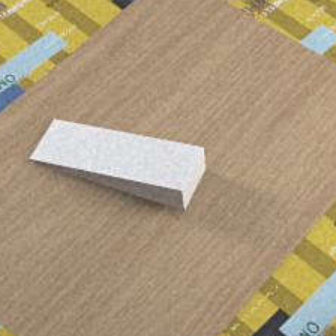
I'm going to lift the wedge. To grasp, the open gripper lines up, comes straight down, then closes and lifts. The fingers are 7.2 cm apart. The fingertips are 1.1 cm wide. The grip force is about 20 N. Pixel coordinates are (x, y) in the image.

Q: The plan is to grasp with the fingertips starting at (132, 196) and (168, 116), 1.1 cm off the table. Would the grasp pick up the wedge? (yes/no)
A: yes
